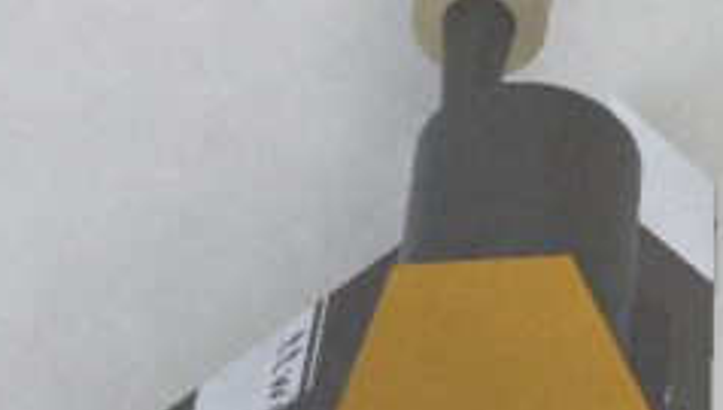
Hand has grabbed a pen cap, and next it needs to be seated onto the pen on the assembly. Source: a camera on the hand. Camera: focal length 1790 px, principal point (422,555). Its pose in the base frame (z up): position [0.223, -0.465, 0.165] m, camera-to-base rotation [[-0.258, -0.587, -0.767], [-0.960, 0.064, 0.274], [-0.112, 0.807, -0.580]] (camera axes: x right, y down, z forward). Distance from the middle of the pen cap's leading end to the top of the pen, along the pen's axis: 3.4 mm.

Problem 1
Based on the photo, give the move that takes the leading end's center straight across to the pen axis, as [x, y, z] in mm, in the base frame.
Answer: [0.8, 4.4, 0.0]

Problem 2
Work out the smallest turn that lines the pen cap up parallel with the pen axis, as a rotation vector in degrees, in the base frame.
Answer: [1, 4, 0]

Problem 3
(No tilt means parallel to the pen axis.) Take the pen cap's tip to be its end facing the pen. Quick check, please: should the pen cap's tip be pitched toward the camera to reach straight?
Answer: No

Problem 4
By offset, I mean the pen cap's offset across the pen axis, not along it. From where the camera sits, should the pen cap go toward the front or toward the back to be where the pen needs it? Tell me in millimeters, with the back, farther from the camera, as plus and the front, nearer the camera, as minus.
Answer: +0.7 mm

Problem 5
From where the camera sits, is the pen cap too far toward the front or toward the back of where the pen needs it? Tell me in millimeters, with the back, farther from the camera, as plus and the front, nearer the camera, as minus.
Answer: -0.7 mm

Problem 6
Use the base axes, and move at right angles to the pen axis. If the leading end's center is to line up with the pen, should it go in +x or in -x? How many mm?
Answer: 0.8 mm +x
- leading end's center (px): (527,163)
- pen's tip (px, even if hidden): (464,127)
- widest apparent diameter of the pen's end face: 47 px
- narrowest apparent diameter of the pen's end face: 37 px
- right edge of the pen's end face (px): (487,130)
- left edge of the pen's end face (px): (440,124)
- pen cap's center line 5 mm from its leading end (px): (521,221)
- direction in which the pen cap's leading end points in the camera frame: [0.11, -0.85, 0.52]
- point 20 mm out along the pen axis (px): (431,350)
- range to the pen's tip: 12.2 cm
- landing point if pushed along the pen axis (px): (531,128)
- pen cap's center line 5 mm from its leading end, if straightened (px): (521,217)
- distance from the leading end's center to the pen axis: 4.5 mm
